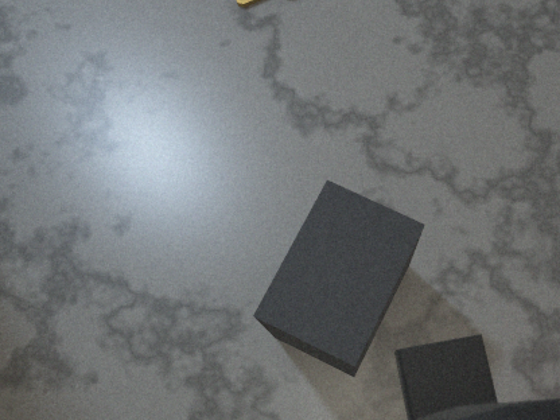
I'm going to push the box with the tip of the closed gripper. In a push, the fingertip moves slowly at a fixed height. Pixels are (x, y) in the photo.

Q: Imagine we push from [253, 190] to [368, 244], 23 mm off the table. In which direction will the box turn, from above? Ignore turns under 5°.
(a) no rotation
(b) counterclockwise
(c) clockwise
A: c
